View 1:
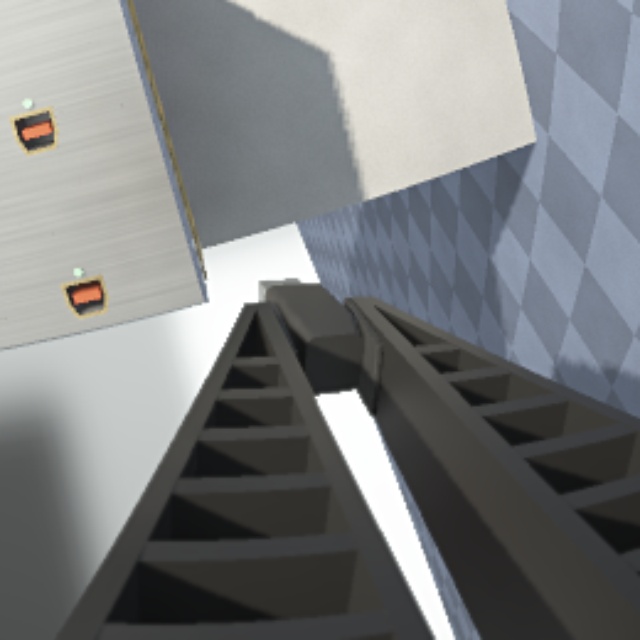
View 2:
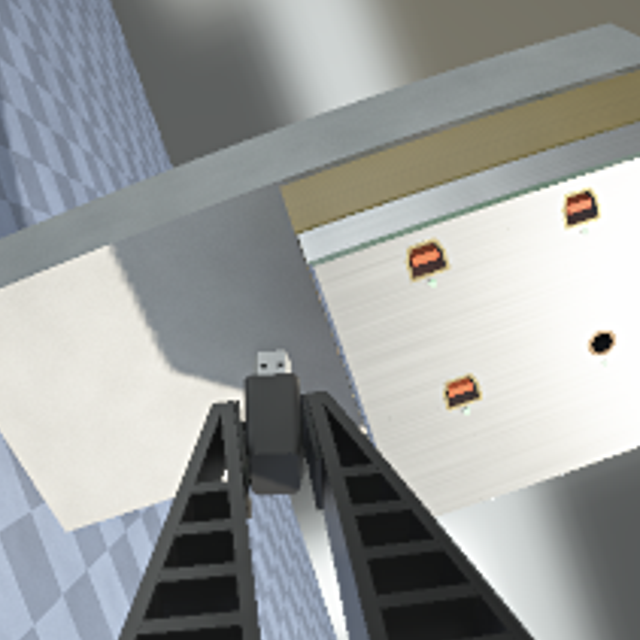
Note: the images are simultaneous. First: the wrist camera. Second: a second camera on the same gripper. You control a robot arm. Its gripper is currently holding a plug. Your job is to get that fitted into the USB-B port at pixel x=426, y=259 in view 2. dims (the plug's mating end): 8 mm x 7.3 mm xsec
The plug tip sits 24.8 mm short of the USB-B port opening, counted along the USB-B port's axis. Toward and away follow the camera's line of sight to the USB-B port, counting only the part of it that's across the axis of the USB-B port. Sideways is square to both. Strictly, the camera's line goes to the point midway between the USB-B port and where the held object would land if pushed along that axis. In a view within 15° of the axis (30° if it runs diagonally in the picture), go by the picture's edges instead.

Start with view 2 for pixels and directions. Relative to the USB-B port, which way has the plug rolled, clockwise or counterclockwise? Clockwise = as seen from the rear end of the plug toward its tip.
Clockwise
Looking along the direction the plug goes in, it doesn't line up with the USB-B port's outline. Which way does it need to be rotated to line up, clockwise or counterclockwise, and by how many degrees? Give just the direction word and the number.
counterclockwise 16
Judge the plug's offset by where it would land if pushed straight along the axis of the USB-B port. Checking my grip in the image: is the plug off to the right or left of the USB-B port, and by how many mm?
Left, 41.4 mm
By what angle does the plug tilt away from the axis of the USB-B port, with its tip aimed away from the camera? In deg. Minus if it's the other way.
0
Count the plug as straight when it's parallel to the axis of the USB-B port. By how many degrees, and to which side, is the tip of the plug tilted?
6° to the right
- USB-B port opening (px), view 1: (86, 297)
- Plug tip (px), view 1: (277, 296)
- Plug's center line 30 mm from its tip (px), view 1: (322, 351)
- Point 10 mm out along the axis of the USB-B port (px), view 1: (82, 313)
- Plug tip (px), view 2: (272, 364)
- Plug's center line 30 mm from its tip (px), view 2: (274, 454)
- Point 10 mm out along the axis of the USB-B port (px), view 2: (437, 278)
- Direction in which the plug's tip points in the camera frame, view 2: [0.05, -0.62, 0.78]
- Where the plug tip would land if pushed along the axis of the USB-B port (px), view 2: (261, 310)
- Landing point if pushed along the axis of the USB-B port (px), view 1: (261, 259)
